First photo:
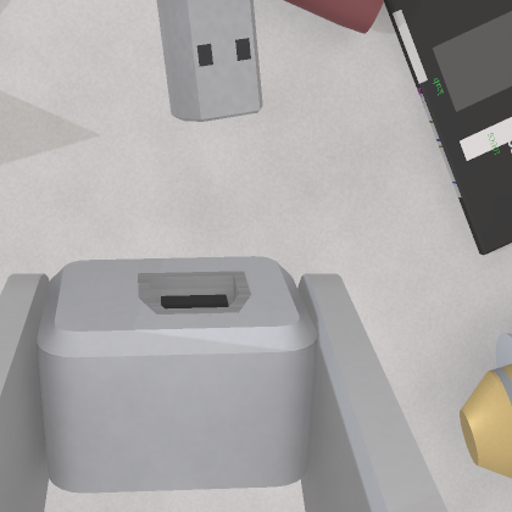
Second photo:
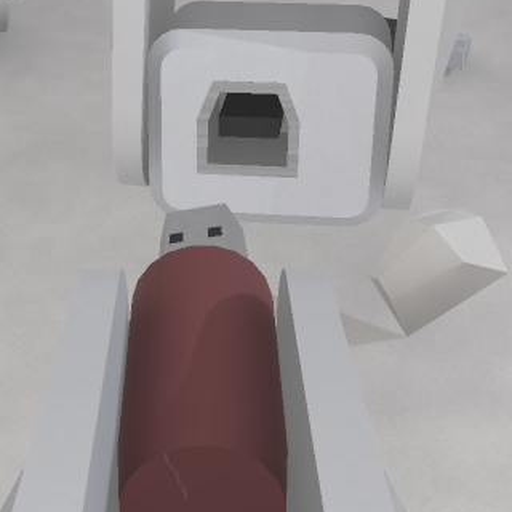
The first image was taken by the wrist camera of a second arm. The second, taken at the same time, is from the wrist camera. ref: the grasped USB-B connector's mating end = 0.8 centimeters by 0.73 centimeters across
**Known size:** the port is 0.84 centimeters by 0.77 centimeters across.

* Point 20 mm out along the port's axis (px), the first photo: (195, 77)
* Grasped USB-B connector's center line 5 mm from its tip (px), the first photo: (214, 59)
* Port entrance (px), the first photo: (194, 292)
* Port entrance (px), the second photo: (247, 129)
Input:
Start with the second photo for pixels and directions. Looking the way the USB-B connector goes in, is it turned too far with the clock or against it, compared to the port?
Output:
Against it
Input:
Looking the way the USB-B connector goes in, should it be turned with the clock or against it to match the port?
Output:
With it
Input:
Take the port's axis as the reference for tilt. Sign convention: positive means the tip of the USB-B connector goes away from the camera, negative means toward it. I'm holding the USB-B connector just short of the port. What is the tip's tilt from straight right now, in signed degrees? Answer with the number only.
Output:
-4
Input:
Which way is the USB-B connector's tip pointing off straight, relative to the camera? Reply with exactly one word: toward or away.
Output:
toward
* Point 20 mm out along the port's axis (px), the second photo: (229, 195)
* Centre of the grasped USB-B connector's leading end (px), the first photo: (220, 114)
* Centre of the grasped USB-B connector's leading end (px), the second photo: (202, 240)
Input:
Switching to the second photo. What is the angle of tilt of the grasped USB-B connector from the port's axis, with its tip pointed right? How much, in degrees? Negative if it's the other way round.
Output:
-8
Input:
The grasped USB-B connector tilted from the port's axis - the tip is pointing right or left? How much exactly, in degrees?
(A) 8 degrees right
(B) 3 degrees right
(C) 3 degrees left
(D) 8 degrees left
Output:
D
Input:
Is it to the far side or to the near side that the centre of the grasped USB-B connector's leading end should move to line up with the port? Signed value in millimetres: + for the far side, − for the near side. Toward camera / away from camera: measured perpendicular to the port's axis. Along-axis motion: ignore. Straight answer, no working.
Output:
-6.9
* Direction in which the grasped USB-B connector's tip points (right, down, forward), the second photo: [0.01, -0.55, 0.83]
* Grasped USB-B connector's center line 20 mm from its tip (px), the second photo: (202, 355)
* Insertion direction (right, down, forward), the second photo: [0.13, -0.47, 0.88]
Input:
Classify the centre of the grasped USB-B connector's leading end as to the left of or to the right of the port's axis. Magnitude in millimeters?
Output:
Left, 1.1 mm
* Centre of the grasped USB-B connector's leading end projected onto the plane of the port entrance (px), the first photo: (218, 267)
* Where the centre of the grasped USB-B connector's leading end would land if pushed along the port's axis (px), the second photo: (219, 186)
